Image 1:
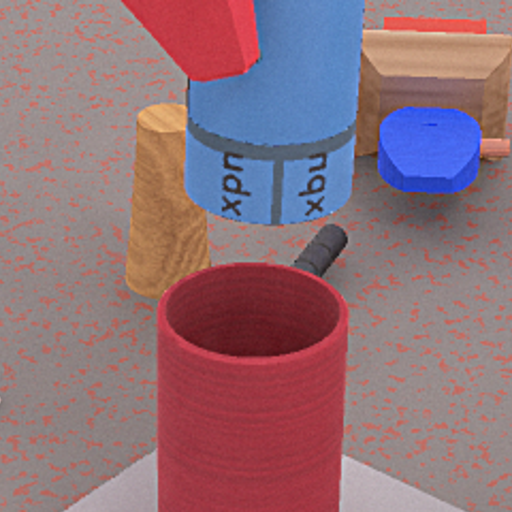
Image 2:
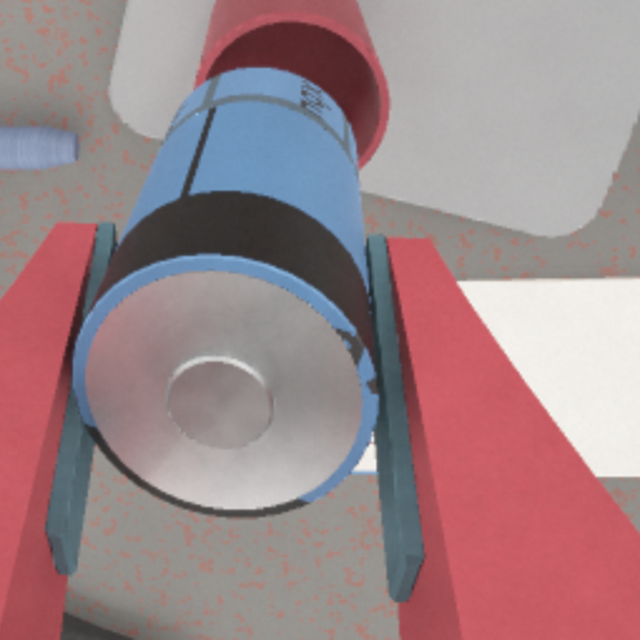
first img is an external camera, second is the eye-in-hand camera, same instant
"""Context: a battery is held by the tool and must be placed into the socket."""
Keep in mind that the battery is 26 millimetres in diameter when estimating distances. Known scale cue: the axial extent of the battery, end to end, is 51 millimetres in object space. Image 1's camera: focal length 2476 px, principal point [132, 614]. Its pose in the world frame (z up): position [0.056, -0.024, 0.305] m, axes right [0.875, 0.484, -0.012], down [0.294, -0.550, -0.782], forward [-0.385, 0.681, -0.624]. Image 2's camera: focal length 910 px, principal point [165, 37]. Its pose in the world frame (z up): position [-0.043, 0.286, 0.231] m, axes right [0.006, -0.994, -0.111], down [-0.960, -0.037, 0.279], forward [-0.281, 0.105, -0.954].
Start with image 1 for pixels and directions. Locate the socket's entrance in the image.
[252, 310]

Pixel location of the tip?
[267, 188]

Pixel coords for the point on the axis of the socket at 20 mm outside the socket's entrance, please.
[255, 199]

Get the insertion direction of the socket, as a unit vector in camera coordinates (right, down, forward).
[0.01, 0.78, 0.62]

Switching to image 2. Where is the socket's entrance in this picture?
[289, 107]

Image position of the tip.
[259, 157]

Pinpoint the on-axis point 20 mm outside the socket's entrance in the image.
[292, 159]

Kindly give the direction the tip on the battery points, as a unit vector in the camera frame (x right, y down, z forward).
[0.16, -0.28, 0.95]

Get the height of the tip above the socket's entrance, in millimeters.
19.7

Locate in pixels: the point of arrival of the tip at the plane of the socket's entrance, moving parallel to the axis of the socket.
[261, 106]

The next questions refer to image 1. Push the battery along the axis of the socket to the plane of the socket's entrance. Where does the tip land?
[264, 297]

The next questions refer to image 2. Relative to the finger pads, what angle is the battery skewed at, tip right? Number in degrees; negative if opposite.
4

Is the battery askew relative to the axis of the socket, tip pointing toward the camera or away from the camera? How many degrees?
0°

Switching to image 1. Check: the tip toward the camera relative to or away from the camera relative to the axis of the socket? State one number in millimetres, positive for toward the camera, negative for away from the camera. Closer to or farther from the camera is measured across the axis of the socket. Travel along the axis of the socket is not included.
-4.0

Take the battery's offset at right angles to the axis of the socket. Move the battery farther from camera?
No

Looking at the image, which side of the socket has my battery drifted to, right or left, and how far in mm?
Right, 1.9 mm

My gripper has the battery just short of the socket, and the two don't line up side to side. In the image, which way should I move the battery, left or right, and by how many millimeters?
Left, 1.9 mm
